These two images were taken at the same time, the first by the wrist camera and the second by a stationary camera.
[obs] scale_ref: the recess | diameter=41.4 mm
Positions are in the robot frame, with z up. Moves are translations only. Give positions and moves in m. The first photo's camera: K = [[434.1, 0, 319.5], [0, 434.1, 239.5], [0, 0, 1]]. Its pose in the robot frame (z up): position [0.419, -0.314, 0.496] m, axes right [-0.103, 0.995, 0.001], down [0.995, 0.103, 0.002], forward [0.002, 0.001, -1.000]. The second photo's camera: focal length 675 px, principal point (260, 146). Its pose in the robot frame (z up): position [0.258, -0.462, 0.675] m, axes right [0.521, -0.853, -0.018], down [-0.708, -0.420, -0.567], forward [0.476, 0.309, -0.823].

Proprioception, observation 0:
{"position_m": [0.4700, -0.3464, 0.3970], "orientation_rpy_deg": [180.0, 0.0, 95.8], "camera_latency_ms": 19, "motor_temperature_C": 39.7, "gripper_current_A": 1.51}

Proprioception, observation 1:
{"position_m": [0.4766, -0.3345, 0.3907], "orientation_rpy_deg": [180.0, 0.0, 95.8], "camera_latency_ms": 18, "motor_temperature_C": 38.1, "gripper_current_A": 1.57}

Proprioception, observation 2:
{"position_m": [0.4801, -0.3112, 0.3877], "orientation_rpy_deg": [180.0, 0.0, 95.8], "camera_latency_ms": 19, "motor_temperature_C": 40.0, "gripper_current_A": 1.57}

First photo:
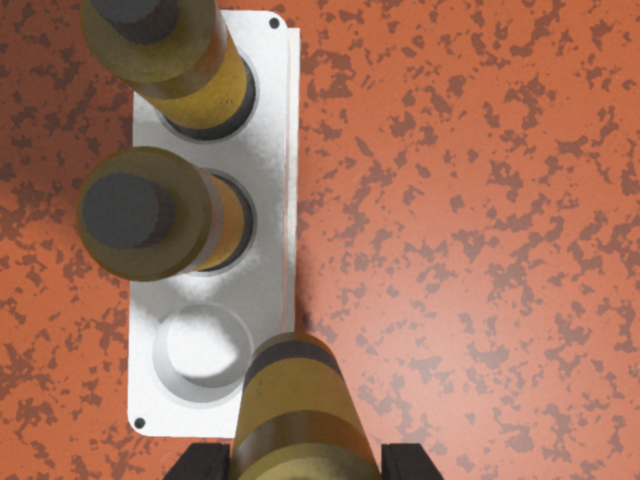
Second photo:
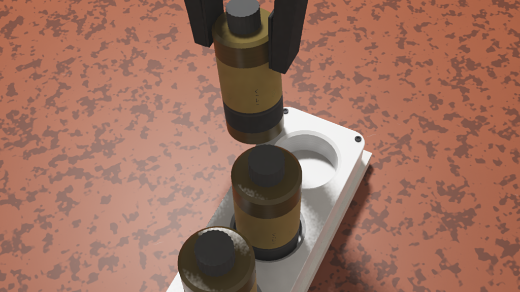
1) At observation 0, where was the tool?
[0.4700, -0.3464, 0.3970]
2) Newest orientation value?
[180.0, 0.0, 95.8]
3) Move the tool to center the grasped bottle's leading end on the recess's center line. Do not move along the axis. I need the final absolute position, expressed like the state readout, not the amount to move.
[0.4772, -0.3502, 0.3877]
